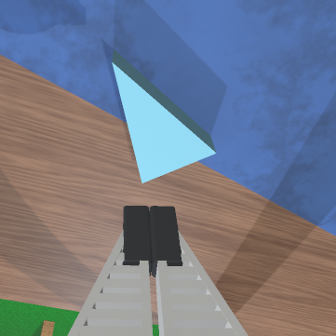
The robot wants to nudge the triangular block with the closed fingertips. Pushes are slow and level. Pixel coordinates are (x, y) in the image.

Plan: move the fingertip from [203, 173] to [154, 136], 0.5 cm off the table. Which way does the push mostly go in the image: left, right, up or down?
left

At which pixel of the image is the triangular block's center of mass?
[158, 129]

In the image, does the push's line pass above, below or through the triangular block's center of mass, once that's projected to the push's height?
Below it

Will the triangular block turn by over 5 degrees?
Yes
